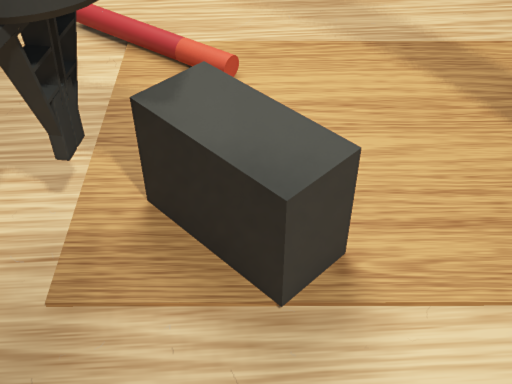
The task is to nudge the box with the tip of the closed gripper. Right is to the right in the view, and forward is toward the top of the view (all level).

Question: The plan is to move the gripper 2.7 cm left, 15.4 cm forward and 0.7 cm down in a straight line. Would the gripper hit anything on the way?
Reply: No
